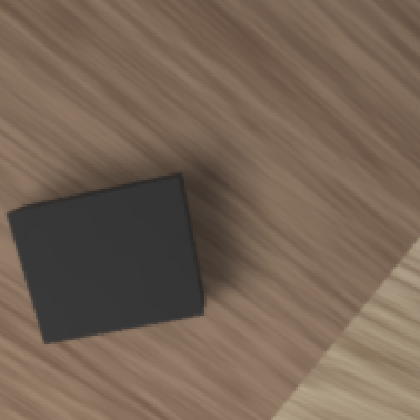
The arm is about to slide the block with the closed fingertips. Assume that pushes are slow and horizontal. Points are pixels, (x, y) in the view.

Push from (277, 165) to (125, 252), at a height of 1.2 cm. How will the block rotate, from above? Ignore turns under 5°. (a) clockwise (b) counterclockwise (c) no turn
c
